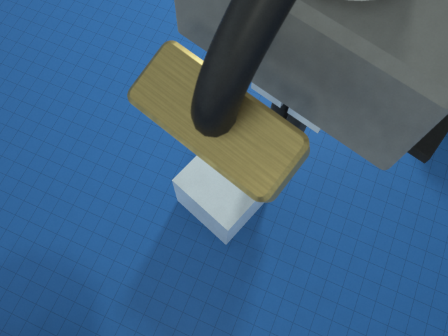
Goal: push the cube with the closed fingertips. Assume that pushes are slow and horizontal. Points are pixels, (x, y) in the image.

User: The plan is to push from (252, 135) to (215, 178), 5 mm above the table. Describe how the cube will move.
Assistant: It slides, and turns counterclockwise by about 25° (seen from above).
